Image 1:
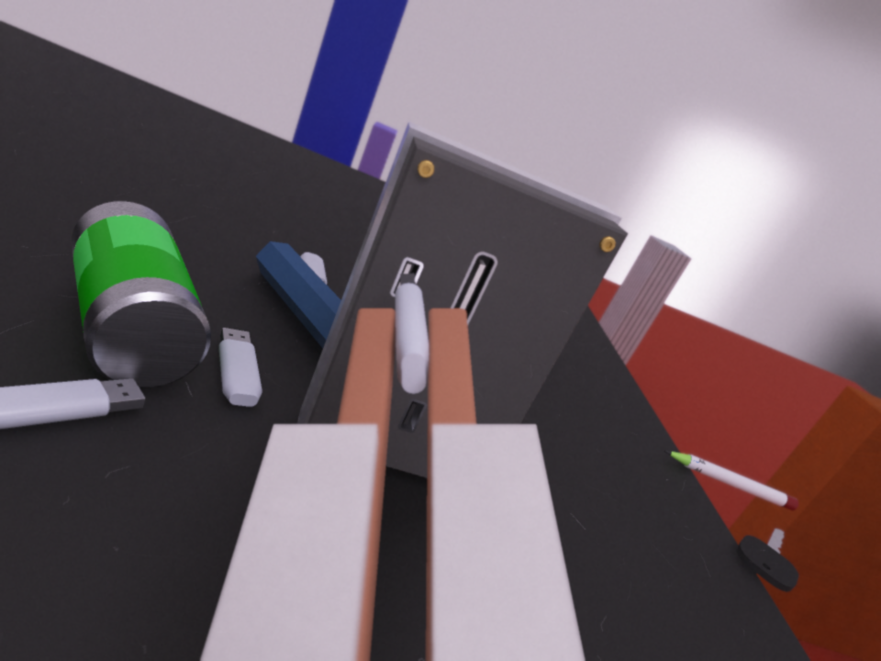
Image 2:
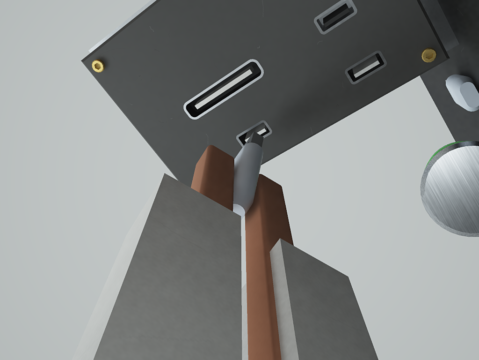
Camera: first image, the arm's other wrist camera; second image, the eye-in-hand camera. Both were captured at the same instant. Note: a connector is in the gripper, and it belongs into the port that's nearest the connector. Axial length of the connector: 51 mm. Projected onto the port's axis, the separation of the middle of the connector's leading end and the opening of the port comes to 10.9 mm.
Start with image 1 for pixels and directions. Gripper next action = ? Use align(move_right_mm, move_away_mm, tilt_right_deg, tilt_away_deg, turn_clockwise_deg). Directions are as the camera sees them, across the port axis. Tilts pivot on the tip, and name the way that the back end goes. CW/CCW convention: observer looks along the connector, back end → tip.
align(0.0, 0.2, 0, 0, 23)
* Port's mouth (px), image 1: (406, 279)
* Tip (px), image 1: (407, 291)
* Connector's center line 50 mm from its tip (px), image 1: (413, 372)
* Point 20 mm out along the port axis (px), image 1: (408, 303)
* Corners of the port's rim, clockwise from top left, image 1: (406, 259), (420, 265), (406, 298), (392, 293)
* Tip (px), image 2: (250, 146)
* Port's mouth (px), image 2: (254, 134)
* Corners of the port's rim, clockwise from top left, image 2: (237, 137), (263, 121), (270, 131), (244, 146)
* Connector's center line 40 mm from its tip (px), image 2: (235, 199)
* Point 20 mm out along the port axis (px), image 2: (248, 156)
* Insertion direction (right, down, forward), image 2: [0.13, -0.47, 0.87]
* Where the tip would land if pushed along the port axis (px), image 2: (253, 134)
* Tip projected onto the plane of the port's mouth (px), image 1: (406, 278)
